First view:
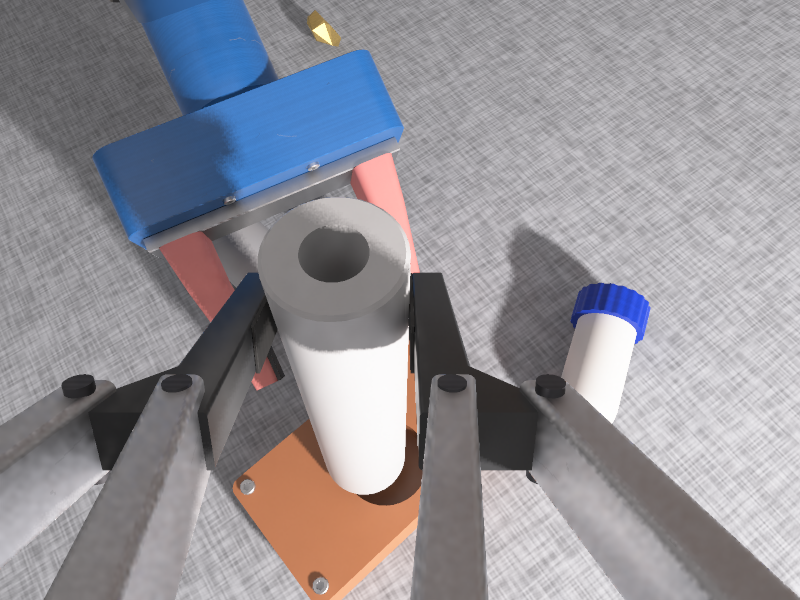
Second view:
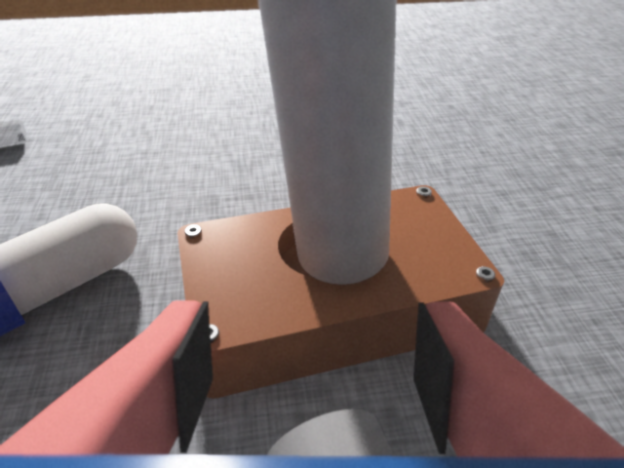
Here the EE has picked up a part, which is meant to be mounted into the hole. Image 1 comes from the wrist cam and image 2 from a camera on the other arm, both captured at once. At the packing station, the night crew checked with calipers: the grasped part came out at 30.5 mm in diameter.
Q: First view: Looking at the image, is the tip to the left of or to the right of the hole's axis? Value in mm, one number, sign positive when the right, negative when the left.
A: -7.6
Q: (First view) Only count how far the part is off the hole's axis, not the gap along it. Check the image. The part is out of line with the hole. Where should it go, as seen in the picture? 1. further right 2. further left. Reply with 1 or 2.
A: 1
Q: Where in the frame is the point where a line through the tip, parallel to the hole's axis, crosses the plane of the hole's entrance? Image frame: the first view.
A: (366, 455)
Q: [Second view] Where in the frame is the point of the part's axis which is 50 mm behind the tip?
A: (334, 116)
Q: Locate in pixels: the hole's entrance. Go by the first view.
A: (385, 461)
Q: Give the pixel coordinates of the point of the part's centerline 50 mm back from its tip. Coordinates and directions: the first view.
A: (357, 405)
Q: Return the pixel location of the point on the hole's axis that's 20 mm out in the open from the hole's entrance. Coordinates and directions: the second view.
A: (326, 198)
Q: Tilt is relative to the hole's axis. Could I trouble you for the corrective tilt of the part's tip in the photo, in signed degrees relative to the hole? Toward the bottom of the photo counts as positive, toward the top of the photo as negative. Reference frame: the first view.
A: -4.3°
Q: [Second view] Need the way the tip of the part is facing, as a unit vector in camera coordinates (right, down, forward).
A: [0.09, 0.72, 0.69]
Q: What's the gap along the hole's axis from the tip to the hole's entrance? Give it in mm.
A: 2.8 mm
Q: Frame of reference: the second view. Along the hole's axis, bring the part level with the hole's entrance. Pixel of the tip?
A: (342, 255)
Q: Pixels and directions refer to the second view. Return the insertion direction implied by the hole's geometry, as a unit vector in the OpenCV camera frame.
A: [-0.01, 0.75, 0.66]
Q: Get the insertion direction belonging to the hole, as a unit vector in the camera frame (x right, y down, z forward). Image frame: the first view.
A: [0.07, 0.45, 0.89]
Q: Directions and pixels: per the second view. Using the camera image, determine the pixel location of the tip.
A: (343, 249)
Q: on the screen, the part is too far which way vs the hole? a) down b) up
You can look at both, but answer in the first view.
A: b
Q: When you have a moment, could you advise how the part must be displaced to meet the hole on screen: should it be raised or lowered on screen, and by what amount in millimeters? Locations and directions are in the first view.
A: Lowered, 2.3 mm
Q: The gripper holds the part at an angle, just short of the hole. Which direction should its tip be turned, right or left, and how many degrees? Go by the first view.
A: Right, 4.0 degrees
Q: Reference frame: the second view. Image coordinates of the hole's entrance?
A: (324, 244)
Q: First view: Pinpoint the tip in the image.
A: (365, 454)
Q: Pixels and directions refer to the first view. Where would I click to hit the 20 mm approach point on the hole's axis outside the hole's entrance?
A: (380, 449)
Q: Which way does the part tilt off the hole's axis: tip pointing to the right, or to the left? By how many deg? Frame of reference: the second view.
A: right, 5.3°
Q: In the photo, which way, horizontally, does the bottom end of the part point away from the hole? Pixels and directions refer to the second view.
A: Right
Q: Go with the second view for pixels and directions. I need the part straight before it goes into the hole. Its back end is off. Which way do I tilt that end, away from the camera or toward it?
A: Away from the camera.
